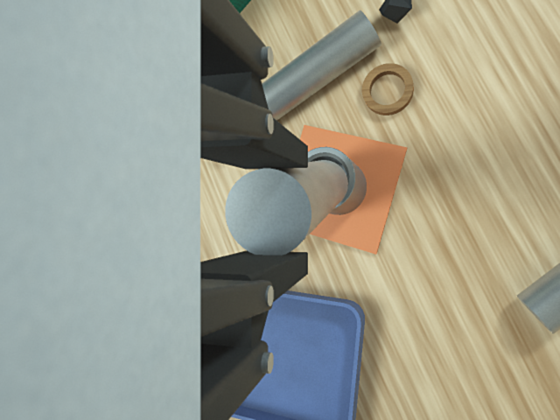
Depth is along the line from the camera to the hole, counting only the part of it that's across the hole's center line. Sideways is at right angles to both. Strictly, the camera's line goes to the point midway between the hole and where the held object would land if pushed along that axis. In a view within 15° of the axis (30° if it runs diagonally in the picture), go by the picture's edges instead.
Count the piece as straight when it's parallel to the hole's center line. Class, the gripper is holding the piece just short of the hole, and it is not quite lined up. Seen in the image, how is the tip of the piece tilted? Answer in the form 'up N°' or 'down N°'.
up 7°

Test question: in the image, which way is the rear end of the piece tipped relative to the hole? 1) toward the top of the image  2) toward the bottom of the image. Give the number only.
2

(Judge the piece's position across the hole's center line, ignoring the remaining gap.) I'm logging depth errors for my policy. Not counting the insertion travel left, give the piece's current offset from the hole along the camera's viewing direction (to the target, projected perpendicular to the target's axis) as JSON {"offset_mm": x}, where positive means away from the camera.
{"offset_mm": -6.0}

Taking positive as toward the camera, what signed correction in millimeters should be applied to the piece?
-6.0 mm

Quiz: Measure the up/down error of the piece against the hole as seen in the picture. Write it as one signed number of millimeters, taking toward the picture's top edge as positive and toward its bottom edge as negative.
-2.7 mm

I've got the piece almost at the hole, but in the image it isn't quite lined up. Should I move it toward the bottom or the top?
top

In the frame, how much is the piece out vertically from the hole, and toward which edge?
2.7 mm, toward the bottom edge

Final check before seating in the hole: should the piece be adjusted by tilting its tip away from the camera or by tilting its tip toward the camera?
It should be adjusted by tilting its tip 10° toward the camera.
